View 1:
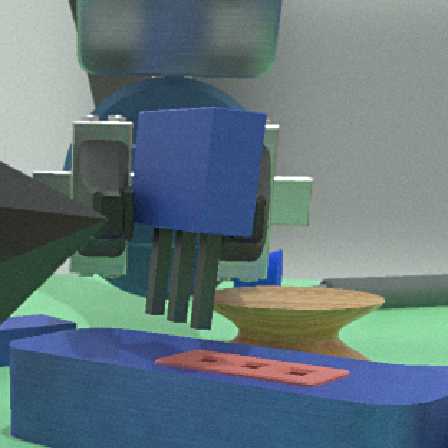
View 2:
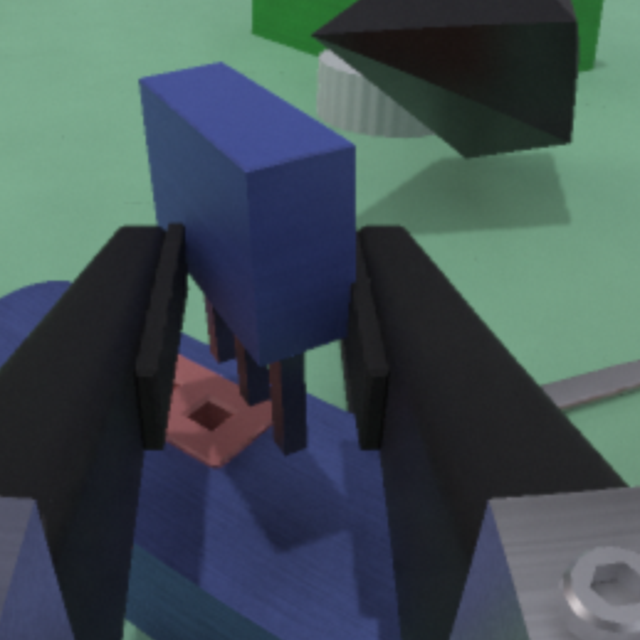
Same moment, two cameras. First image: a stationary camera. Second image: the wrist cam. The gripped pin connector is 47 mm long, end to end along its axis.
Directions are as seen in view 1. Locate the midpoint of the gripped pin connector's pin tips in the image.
(176, 321)
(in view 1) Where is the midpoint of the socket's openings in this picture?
(249, 364)
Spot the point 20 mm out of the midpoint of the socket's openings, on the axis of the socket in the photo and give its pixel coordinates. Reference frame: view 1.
(254, 276)
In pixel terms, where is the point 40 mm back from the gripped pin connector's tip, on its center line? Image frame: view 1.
(195, 145)
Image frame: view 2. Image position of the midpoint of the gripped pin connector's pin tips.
(255, 396)
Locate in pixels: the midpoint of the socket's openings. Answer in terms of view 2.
(157, 383)
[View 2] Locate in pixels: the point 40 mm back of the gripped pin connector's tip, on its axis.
(236, 157)
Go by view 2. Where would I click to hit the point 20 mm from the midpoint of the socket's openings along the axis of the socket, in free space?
(152, 284)
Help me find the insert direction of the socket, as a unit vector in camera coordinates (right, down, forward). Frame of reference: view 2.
[-0.03, 0.89, 0.46]
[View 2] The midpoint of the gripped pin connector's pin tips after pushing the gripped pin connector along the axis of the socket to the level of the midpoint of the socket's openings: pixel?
(254, 434)
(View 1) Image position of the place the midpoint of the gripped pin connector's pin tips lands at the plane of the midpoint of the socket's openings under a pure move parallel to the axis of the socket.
(175, 354)
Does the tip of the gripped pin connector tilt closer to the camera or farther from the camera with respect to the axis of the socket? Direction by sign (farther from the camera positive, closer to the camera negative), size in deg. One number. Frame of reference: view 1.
-2
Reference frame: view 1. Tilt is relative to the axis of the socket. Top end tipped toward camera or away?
away
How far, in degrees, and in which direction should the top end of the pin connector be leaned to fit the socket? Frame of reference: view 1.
5° to the left
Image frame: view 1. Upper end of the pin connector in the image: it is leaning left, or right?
right
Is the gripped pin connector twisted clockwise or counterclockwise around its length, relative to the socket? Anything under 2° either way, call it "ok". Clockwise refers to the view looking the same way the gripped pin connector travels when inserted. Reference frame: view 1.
Clockwise
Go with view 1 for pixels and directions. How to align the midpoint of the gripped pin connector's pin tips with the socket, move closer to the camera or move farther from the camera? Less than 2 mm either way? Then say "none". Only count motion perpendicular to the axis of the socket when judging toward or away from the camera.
Closer
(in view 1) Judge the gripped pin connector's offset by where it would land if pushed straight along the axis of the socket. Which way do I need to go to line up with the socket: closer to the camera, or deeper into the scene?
Closer to the camera.
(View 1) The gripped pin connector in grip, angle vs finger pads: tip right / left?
Left
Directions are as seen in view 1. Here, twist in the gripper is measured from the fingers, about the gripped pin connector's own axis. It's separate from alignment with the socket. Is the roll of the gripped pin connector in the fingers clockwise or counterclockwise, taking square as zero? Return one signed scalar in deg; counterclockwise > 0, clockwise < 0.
25
